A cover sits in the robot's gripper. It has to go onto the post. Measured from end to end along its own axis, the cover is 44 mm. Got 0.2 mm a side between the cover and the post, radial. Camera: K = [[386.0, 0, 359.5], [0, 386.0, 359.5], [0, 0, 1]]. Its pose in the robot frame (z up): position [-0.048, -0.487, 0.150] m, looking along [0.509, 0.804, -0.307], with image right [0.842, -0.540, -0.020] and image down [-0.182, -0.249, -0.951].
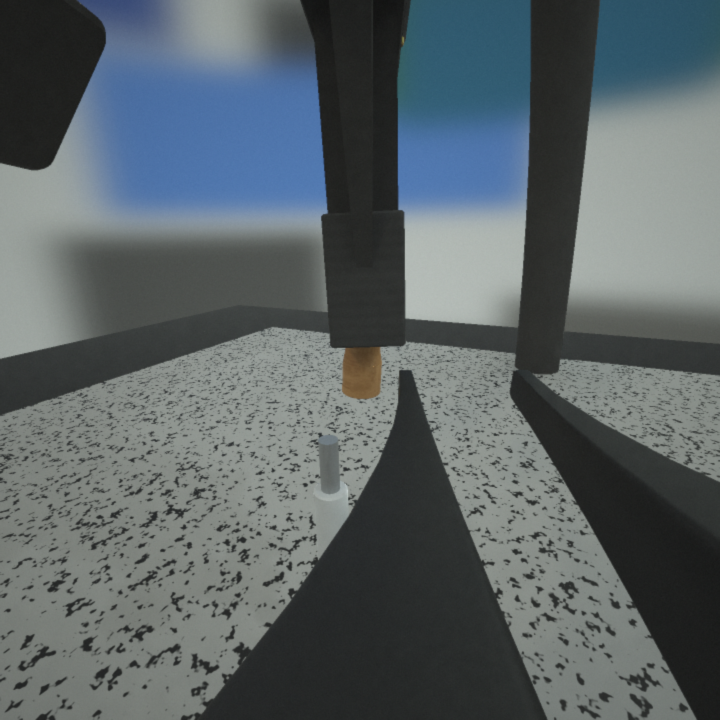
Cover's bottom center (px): (361, 391)
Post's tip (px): (328, 439)
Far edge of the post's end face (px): (328, 434)
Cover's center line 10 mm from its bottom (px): (362, 360)
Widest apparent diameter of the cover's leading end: 38 px
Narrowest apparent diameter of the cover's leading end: 15 px
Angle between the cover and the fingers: 4.7°
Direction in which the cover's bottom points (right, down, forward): [-0.04, 0.95, 0.31]
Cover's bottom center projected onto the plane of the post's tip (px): (361, 430)
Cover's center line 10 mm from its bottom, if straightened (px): (360, 360)
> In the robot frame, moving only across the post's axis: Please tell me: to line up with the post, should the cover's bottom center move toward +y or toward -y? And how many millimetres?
0.9 mm +y
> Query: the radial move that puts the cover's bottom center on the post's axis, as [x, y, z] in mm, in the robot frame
[-11.6, 0.9, 0.0]
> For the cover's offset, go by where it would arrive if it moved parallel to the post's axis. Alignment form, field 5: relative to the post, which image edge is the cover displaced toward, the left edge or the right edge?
Right edge
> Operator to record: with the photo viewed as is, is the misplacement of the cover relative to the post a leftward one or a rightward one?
Rightward
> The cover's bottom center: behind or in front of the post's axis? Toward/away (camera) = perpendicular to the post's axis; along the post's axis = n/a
Behind
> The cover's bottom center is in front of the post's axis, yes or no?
No
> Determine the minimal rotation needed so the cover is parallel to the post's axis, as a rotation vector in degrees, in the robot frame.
[-2, -3, 0]
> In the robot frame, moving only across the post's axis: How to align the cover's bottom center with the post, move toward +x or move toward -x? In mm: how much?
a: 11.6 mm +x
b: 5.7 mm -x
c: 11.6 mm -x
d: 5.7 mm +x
c
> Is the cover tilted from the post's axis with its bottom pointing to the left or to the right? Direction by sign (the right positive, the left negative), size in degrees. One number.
-3.2
